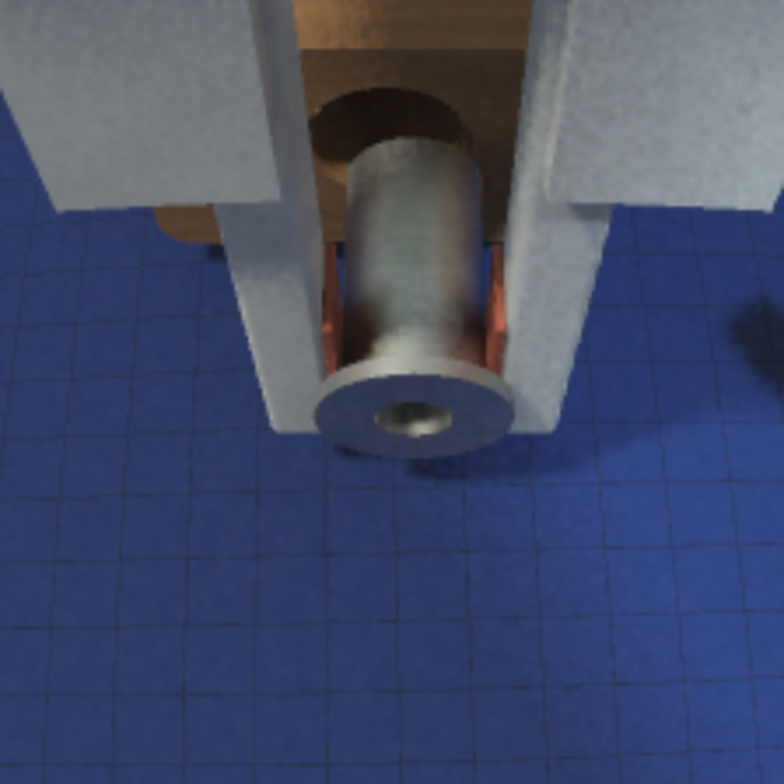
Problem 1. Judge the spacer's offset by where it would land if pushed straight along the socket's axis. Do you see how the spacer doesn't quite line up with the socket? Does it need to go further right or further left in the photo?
It needs to go further left.
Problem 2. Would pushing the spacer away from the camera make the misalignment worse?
Yes
